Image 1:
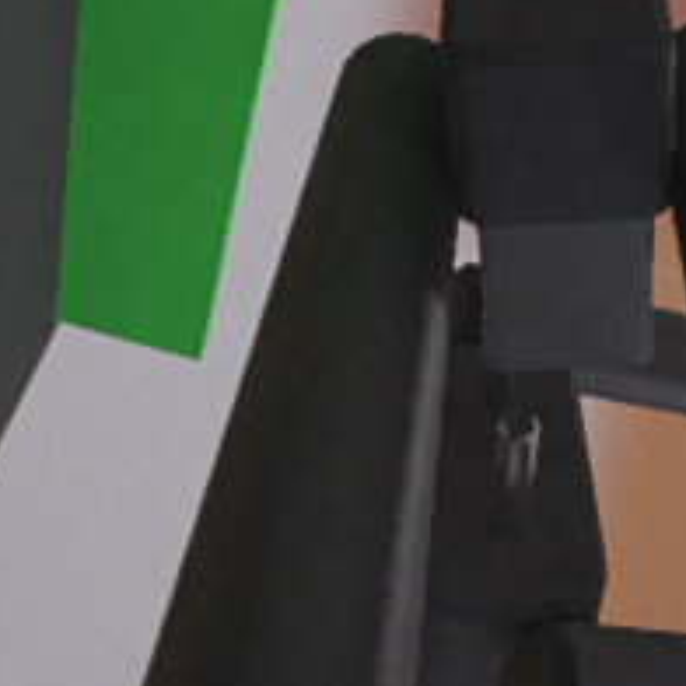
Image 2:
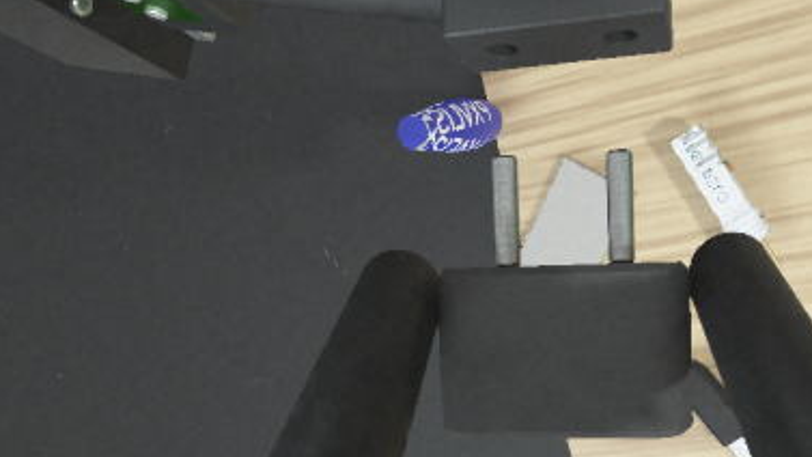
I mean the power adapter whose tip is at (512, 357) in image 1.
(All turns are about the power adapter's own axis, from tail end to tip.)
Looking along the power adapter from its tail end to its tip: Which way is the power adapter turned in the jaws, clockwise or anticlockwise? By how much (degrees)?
6° anticlockwise

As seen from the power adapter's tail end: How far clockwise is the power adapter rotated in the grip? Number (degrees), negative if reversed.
-6

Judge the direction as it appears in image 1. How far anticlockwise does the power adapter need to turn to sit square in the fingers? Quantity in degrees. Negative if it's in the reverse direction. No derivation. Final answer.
6
